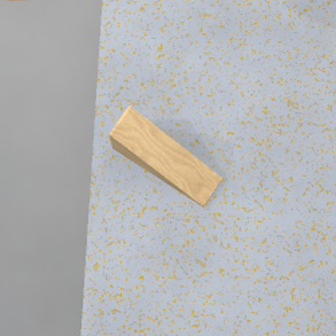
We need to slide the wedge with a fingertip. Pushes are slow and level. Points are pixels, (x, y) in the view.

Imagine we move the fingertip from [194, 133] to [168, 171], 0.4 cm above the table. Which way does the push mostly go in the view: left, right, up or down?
down

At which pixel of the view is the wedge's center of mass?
[153, 150]

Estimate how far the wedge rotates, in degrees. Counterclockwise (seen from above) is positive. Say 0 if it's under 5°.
-36
